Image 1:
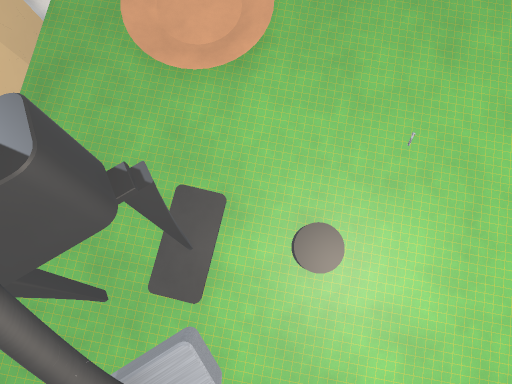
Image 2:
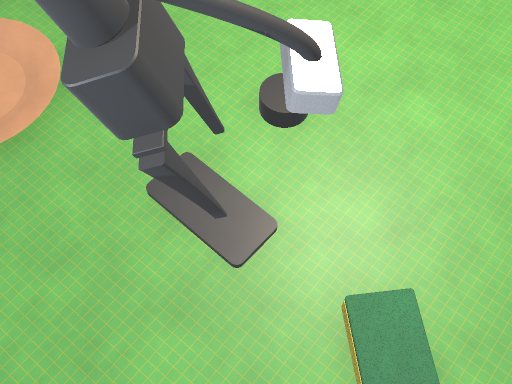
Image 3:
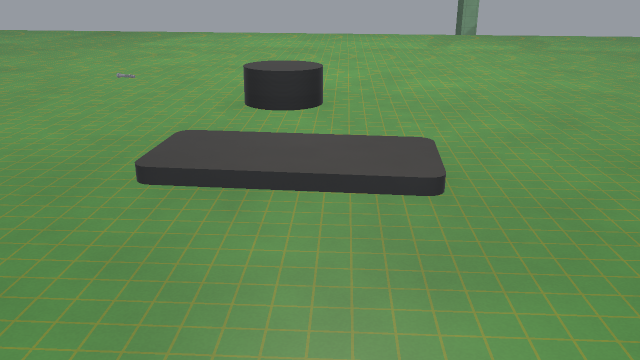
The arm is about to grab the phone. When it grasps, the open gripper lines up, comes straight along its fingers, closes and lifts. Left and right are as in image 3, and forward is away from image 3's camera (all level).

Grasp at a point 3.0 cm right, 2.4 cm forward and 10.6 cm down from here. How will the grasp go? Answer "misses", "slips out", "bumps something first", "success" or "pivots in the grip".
slips out
